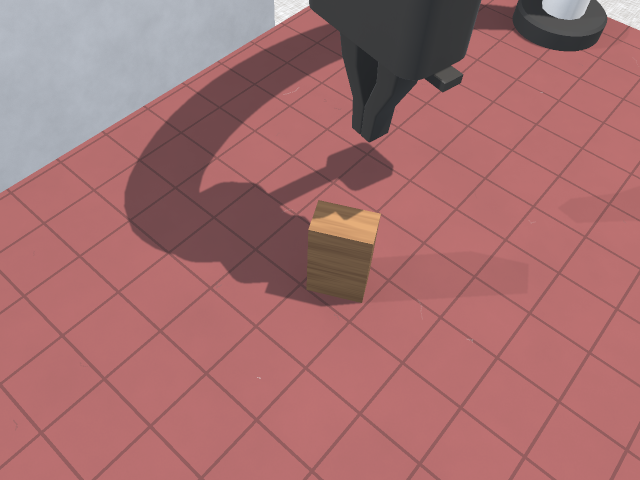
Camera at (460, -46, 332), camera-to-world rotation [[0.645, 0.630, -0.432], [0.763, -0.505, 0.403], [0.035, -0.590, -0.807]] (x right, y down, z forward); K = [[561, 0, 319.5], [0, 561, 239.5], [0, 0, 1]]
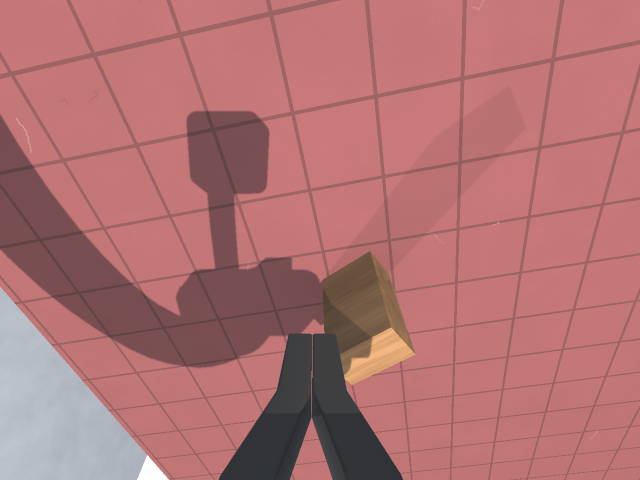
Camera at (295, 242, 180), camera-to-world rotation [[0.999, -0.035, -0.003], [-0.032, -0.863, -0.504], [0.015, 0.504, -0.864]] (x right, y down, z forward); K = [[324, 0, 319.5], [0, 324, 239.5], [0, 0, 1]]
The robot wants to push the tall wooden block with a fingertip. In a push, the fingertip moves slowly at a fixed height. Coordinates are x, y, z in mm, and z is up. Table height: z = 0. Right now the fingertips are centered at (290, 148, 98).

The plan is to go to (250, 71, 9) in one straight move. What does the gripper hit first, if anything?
Nothing
